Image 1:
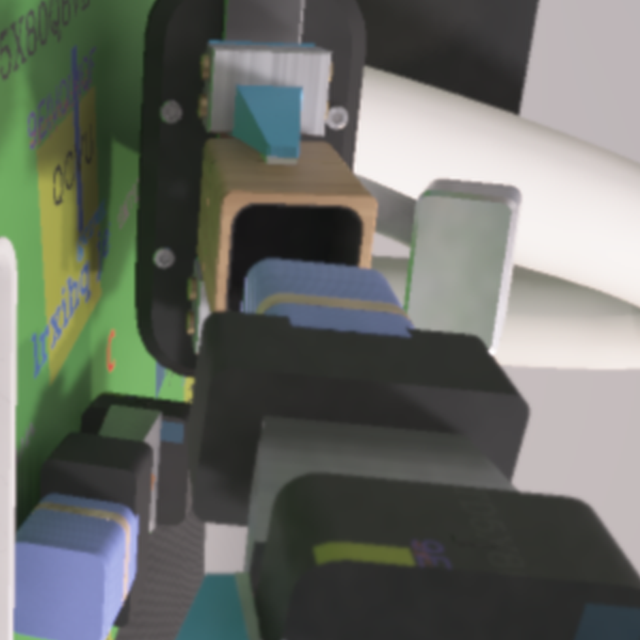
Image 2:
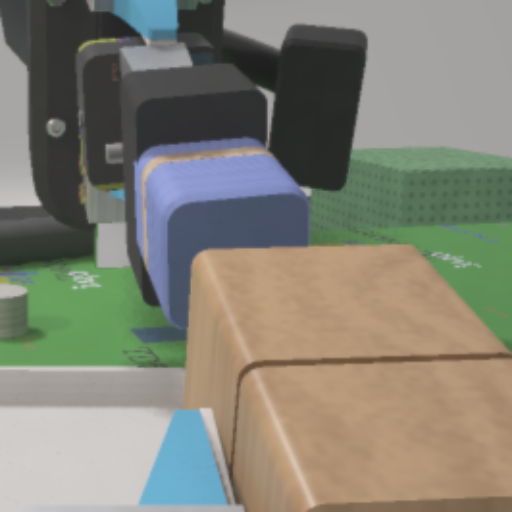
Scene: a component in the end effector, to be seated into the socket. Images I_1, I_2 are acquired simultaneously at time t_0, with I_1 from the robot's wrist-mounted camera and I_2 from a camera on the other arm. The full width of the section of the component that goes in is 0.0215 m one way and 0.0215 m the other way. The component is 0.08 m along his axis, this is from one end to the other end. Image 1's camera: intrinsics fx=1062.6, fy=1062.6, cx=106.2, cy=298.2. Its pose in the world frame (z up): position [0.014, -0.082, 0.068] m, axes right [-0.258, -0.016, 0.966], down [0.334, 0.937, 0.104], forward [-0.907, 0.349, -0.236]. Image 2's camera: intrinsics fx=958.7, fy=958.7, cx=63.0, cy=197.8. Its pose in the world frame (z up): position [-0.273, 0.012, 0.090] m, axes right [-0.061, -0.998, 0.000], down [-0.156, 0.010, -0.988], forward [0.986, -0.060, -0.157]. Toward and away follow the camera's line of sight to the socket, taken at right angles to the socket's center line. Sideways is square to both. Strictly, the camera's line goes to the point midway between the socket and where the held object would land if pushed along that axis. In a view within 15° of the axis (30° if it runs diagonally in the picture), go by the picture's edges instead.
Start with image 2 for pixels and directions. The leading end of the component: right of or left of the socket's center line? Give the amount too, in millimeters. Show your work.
Leading end at x=238, y=263, socket at x=296, y=345
Gap along the axis ≈ 24.2 mm
Pushed straight in, it lands at x=283, y=353
Its miss has a component of 15.1 px left
Scale that way ≈ 8.39 px/mm
Offset = 15.1 / 8.39 = 1.8 mm
=> Left, 1.8 mm
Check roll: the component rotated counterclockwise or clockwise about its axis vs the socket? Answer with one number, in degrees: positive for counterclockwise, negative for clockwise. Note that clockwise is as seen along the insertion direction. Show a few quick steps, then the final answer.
Across its leading end, its midline runs from x=168, y=269 to x=307, y=256
Matched to the socket, that would run from x=168, y=265 to x=307, y=260
So it's rolled about 4° clockwise
=> -4
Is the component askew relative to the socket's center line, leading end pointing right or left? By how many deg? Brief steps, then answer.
Leading end at x=238, y=263
50 mm back along its center line: x=170, y=148
If it were straight, that would be at x=179, y=145
The difference has a component of 9.1 px left
At about 5.26 px/mm, that's 9.1 / 5.26 = 1.7 mm
Its rear end leans asin(1.7 / 50) = 2° that way, so its leading end points right
=> Right, 2 degrees
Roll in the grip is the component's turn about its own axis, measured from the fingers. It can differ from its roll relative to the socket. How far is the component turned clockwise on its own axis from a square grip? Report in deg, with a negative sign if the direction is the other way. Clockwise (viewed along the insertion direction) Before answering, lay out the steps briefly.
Across its leading end, its midline runs from x=168, y=269 to x=307, y=256
Square in the fingers, that would run from x=168, y=265 to x=307, y=260
So it's rolled about 4° clockwise
=> 4
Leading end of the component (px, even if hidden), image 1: x=308, y=326
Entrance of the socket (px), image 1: x=293, y=267
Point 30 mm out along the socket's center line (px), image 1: x=323, y=332
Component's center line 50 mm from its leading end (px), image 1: x=374, y=510
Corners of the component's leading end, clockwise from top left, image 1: x=251, y=258, x=387, y=271, x=362, y=392, x=233, y=379
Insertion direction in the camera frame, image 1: [0.02, -0.35, 0.94]
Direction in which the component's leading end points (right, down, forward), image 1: [0.03, -0.38, 0.92]
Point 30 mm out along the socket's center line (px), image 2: x=239, y=238
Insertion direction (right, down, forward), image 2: [0.06, 0.39, -0.92]
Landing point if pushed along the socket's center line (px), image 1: x=286, y=274
